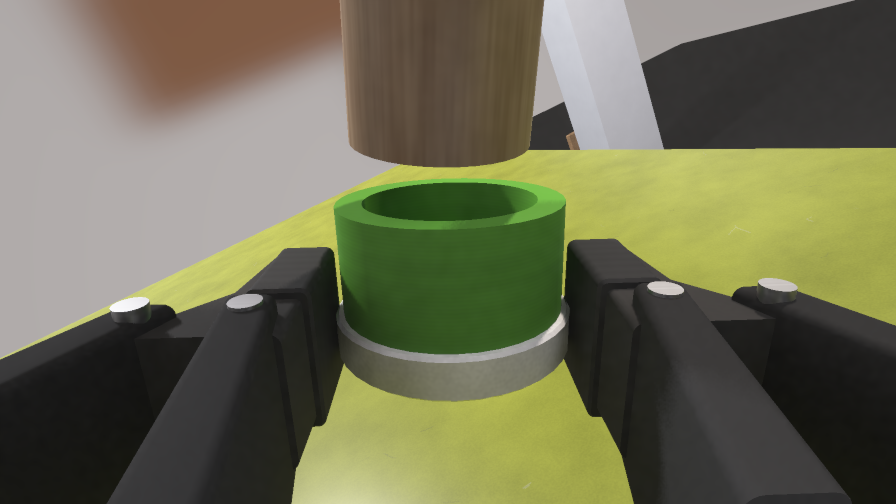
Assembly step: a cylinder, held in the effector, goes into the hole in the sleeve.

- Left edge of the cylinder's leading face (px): (349, 137)
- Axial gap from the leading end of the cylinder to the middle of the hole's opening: 1.1 cm
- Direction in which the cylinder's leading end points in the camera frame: [-0.03, 0.89, 0.46]
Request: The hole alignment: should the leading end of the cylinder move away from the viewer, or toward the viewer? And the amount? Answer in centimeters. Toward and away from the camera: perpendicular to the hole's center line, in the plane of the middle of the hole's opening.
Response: 0.3 cm away
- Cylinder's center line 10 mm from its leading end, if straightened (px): (437, 75)
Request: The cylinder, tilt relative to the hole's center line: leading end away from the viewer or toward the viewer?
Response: Away
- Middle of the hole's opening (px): (449, 198)
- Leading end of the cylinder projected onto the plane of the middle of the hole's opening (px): (441, 202)
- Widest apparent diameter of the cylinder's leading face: 180 px
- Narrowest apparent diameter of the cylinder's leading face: 48 px
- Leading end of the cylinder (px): (439, 139)
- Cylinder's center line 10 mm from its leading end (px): (440, 76)
